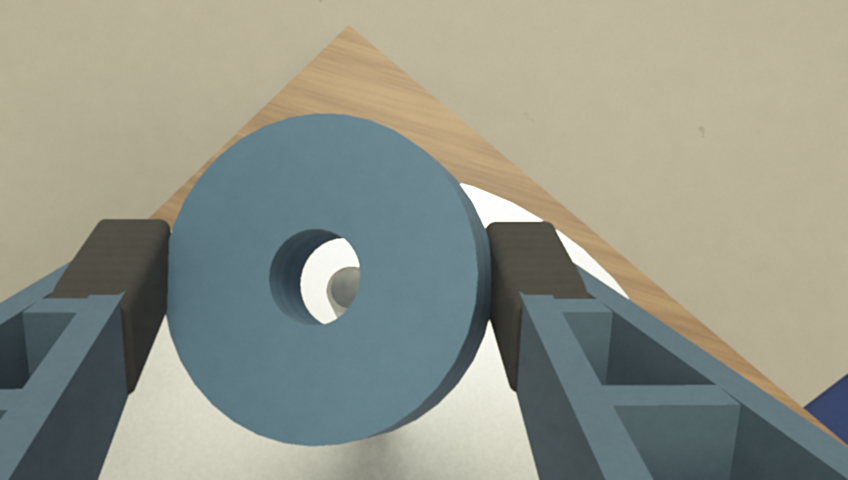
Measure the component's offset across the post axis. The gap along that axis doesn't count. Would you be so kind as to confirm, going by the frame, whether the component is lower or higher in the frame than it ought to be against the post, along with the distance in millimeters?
Lower, 2.9 mm
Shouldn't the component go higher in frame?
Yes
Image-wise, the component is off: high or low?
Low
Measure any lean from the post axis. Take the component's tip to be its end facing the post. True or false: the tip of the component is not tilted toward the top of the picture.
False
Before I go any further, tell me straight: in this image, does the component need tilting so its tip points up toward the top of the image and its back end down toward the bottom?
No
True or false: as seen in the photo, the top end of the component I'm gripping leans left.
True
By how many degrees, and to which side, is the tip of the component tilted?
13° to the right
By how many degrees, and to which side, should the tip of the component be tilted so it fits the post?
13° to the left
